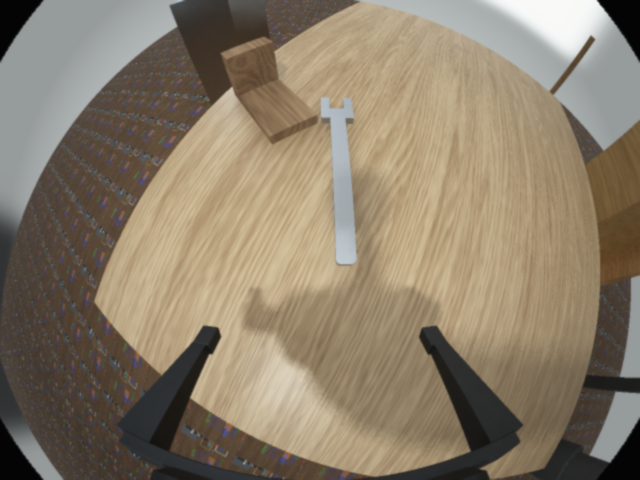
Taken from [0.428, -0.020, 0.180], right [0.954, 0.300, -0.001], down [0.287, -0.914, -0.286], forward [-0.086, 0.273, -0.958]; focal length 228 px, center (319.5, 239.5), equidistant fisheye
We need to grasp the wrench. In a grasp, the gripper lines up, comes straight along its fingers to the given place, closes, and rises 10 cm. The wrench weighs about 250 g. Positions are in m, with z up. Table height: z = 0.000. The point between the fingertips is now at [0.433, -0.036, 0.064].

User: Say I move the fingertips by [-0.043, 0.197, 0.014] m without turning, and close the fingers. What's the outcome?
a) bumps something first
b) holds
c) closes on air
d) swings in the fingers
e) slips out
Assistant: c
